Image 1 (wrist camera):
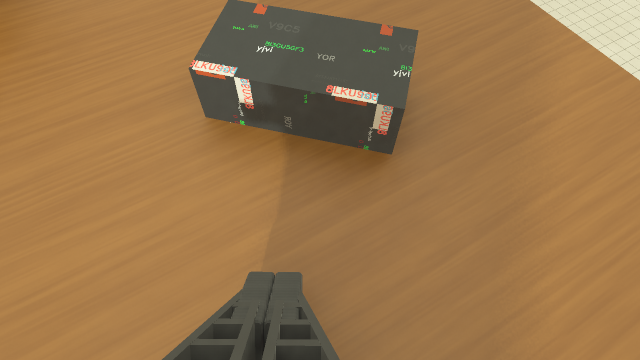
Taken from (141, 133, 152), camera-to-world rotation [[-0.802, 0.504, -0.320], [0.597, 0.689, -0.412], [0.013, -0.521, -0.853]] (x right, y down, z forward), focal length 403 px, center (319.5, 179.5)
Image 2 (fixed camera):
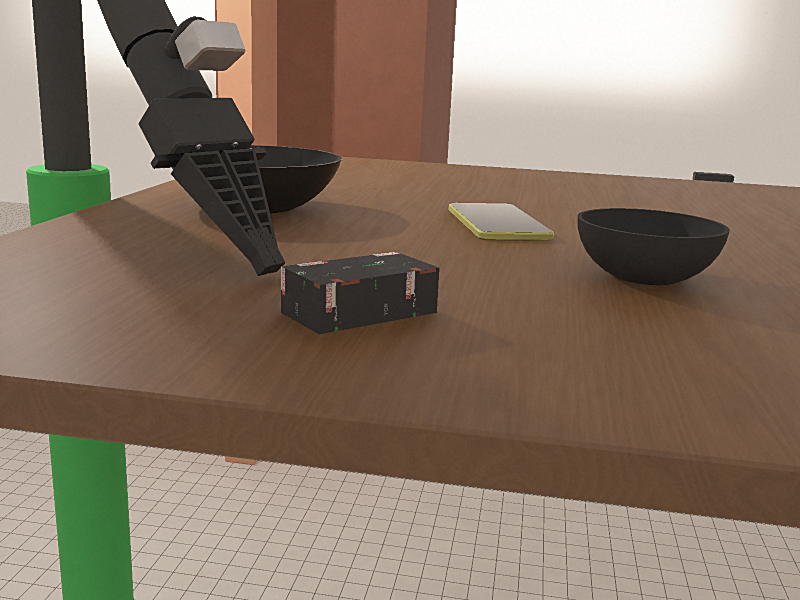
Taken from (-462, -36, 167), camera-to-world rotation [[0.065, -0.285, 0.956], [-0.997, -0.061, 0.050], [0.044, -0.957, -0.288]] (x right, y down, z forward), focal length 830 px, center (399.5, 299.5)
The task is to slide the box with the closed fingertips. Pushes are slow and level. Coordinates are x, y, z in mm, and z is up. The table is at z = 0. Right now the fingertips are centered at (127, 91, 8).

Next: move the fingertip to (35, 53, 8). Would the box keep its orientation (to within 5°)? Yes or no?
No
